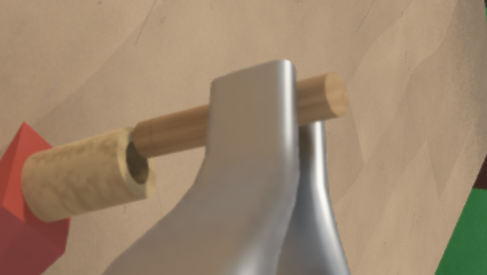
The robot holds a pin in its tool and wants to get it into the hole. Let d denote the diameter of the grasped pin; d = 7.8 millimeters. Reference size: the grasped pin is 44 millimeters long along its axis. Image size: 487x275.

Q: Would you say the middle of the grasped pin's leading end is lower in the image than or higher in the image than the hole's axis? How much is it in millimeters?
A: 4 mm higher
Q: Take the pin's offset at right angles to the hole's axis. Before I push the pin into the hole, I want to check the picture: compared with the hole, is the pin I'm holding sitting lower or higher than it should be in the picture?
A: higher
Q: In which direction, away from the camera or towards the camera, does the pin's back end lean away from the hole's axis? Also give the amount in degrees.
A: 15° towards
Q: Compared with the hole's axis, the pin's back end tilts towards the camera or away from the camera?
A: Towards
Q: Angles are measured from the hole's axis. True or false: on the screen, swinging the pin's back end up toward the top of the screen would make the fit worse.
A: False
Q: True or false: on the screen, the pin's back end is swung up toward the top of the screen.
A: False
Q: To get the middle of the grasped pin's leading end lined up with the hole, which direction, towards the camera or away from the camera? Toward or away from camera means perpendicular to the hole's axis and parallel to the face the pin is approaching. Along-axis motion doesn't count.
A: Towards
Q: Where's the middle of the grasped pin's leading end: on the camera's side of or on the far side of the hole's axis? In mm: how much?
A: 2 mm to the far side
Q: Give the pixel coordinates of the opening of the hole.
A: [137, 162]
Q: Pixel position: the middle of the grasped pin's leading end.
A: [146, 139]
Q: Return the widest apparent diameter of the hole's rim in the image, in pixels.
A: 45
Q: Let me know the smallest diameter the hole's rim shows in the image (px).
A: 21
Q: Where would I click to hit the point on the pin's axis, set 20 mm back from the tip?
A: [223, 121]
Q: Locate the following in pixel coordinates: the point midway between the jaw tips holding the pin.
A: [269, 96]
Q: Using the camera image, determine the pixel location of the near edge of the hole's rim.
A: [126, 165]
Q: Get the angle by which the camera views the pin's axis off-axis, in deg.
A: 47
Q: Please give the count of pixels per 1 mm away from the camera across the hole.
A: 2.4
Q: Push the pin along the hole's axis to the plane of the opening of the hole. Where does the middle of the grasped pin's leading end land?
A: [137, 142]
